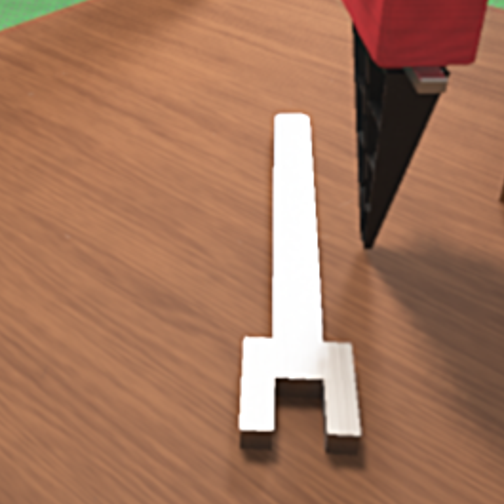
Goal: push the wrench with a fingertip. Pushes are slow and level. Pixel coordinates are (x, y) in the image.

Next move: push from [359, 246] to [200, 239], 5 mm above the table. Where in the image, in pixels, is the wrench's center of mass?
[294, 255]

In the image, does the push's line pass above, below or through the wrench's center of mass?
Above it

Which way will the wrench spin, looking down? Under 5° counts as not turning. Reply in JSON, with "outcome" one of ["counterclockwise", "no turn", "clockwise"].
{"outcome": "counterclockwise"}
